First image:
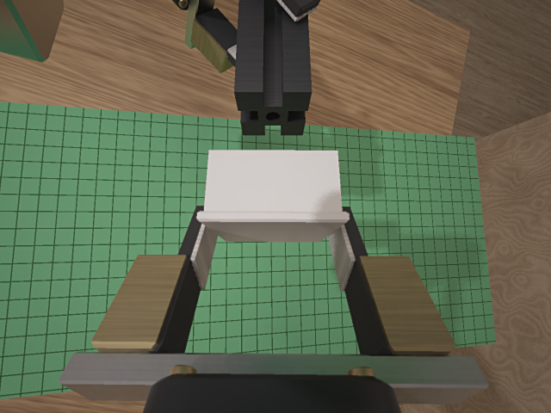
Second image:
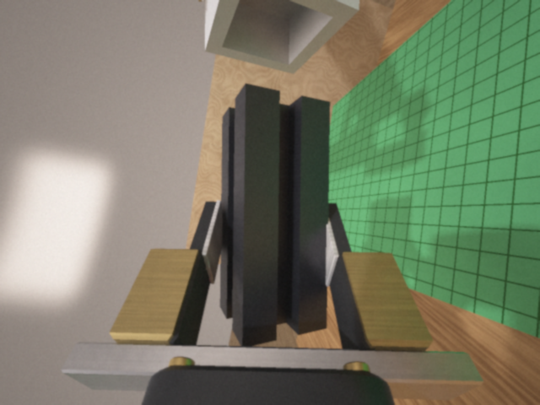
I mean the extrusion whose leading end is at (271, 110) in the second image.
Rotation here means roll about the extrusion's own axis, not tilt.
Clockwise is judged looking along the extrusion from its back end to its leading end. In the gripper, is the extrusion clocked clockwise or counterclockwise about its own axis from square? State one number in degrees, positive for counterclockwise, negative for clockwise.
-24
